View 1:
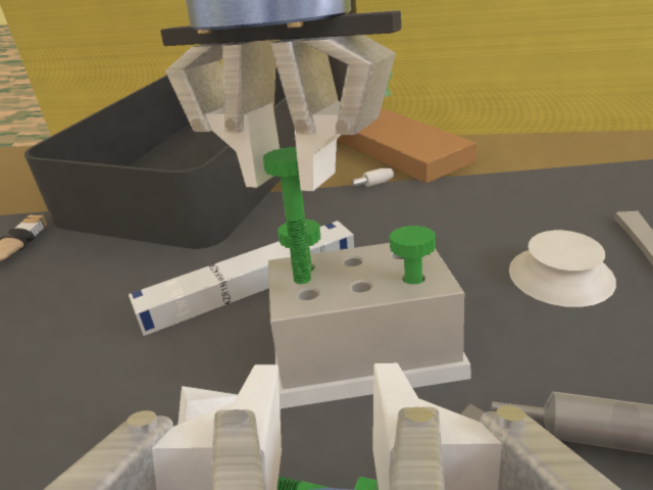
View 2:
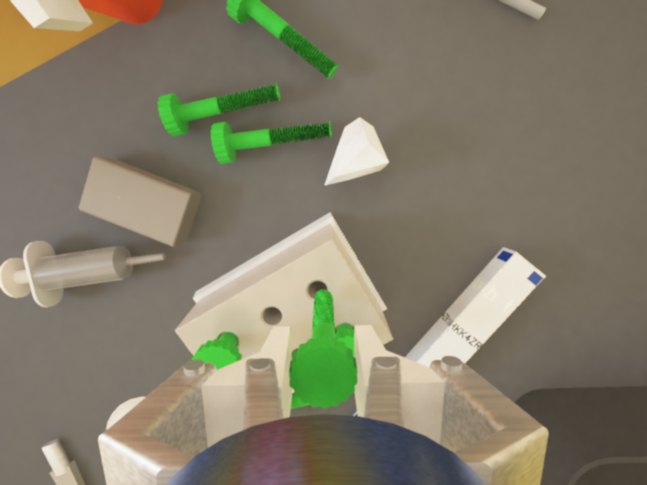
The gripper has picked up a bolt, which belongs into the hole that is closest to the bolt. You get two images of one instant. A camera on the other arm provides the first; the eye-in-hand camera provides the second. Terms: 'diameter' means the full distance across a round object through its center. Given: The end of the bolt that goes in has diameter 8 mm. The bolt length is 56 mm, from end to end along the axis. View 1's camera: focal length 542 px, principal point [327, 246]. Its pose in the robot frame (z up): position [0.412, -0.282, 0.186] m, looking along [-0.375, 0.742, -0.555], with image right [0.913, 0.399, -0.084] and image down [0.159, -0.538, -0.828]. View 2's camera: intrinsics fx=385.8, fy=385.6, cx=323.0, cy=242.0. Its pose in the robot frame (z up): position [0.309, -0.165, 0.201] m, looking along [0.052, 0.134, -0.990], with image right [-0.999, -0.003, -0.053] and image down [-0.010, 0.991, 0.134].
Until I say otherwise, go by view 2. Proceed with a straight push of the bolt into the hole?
No. Shift the bolt 2 mm left and 1 mm toward the camera. Then slide it straight in.
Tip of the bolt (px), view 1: [302, 280]
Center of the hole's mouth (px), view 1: [308, 293]
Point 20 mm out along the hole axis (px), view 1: [302, 252]
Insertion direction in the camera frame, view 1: [0.10, 0.89, 0.45]
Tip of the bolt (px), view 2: [323, 298]
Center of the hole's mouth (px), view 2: [317, 291]
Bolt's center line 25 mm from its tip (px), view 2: [323, 326]
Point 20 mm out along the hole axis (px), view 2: [317, 310]
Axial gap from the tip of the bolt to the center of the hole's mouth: 6 mm
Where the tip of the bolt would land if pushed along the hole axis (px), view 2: [323, 292]
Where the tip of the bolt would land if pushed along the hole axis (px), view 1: [304, 291]
